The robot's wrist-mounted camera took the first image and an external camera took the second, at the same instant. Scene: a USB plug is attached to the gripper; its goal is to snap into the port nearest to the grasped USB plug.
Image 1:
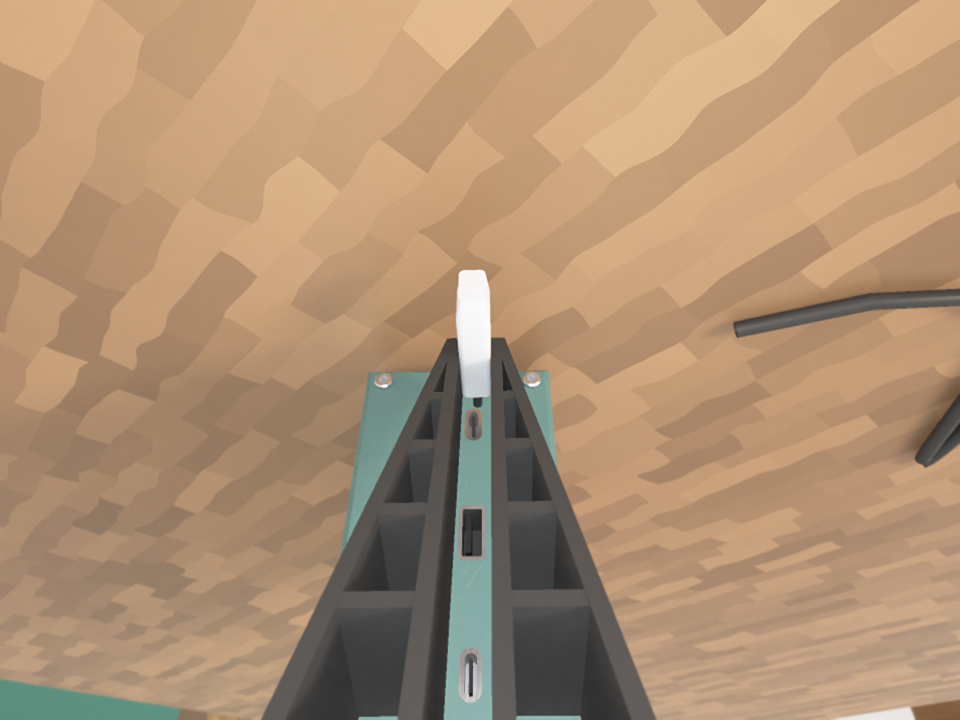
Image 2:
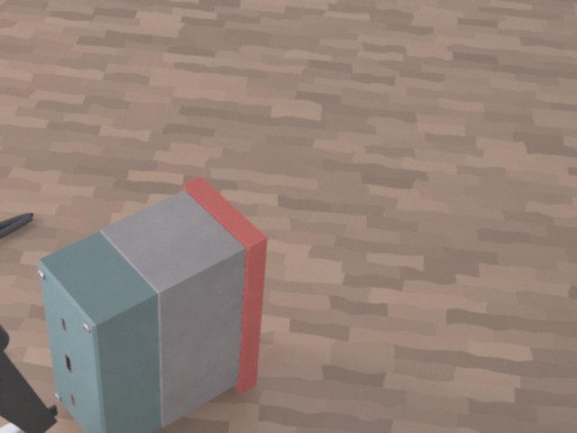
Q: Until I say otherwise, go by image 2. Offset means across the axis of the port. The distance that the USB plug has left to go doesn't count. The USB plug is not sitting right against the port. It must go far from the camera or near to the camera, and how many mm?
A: Near to the camera, by 3 mm.
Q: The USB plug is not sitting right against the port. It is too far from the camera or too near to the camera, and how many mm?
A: Too far from the camera, by 3 mm.
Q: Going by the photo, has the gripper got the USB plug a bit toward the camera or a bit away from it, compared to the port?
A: A bit away from the camera, 3 mm.
